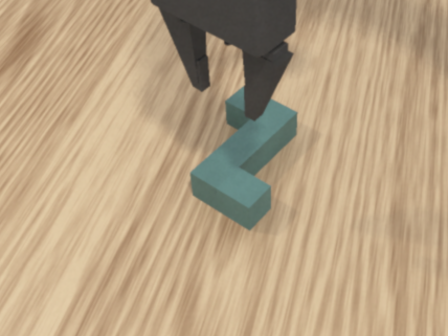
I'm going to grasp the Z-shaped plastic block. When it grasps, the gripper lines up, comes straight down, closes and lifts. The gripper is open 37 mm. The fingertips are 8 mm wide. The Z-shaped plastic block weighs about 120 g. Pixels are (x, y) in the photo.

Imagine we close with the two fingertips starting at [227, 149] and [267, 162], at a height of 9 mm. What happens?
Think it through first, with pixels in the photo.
Way in: clear.
The fingers overlap it by 19 mm from their tips.
Width at the pads: 29 mm
Once gripped, the pads press on it about 15° from head-on.
Weight: about 120 g
Center of mass: [247, 152], 1 mm horizontally from the middle of where it's gripped
The pads can hold that.
Answer: It's held firmly, and lifts cleanly.
